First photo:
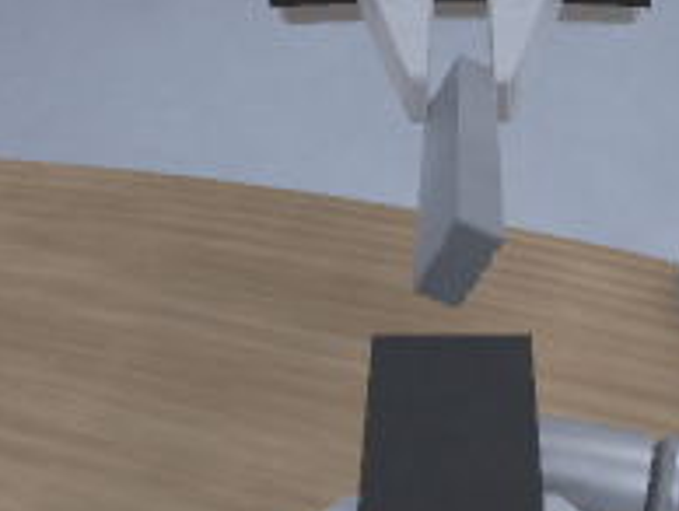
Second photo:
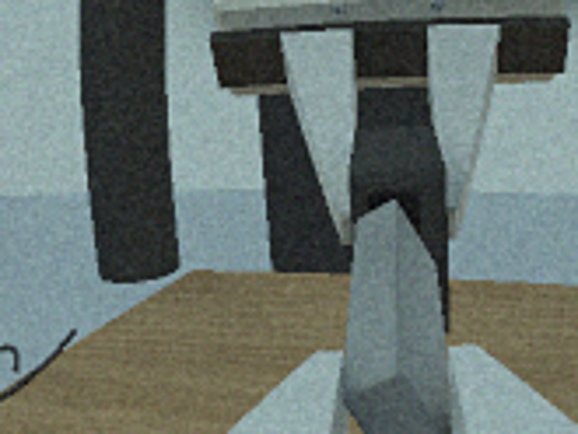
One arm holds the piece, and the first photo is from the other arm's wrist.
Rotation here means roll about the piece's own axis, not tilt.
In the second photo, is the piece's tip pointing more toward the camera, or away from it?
away
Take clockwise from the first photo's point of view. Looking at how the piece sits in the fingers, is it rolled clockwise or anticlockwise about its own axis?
clockwise
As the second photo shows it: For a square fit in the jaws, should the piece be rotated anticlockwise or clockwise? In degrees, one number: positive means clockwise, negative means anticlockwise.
+27.6
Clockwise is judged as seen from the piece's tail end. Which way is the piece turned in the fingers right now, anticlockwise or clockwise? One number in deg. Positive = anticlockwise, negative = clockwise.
+27.6
